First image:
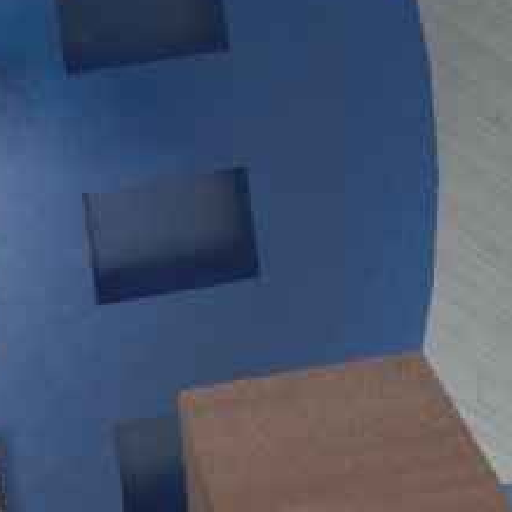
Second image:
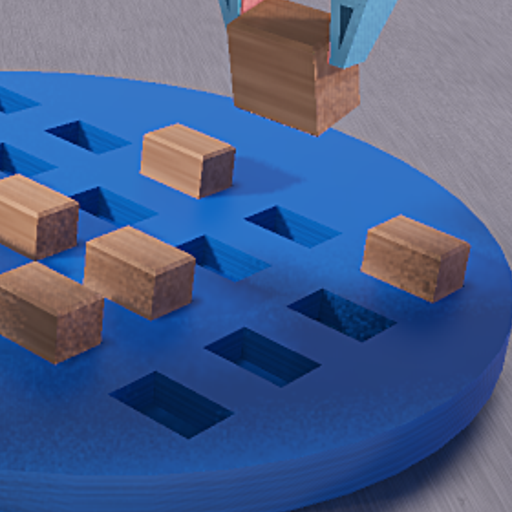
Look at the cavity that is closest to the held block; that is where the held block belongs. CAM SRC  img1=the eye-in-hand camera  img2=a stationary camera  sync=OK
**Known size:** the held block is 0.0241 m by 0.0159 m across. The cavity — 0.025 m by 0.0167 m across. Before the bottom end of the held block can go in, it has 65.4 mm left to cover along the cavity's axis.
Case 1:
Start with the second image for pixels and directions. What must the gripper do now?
Tilt the held block's rear end 10° to the right and 12° away from the viewer, pivoting on its leading end. Then guide it straight in.
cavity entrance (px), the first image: (172, 235)
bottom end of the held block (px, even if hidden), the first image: (301, 432)
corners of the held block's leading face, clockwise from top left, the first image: (186, 391), (407, 353), (412, 472), (197, 510)
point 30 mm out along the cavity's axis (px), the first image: (218, 306)
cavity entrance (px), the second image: (262, 356)
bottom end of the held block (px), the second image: (296, 109)
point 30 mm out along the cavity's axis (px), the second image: (277, 247)
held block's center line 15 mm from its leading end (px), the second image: (293, 51)
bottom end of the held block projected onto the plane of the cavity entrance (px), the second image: (262, 356)
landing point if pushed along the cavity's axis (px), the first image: (171, 235)
